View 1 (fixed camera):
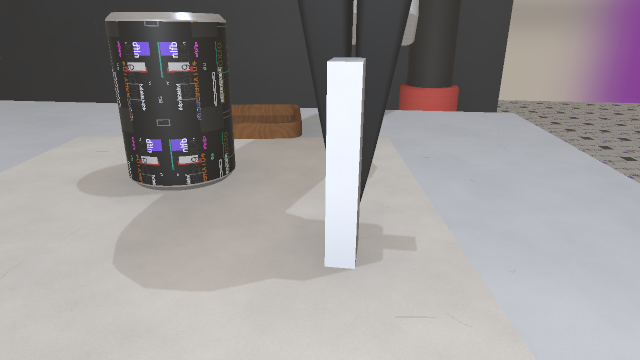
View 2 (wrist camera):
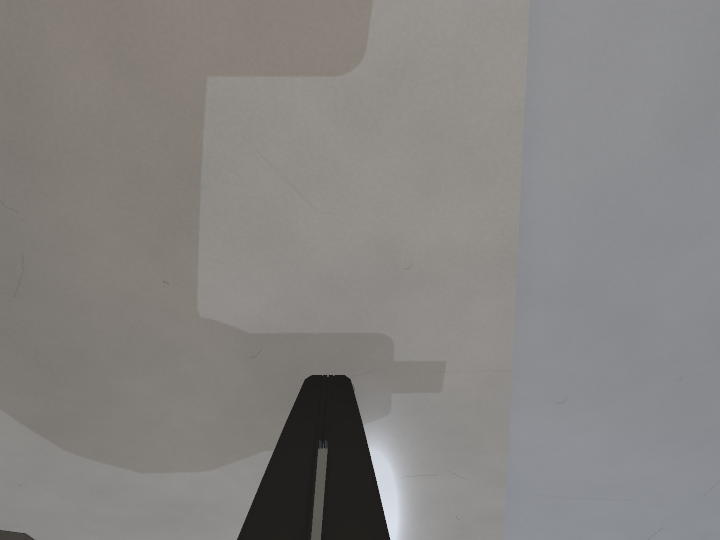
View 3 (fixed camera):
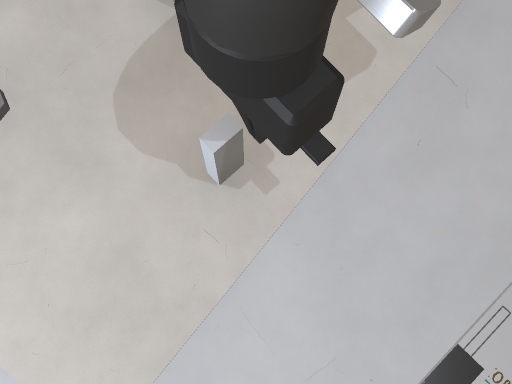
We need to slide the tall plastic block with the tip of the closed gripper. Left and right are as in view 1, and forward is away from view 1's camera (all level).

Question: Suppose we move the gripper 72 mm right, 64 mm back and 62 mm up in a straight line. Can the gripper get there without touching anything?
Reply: No
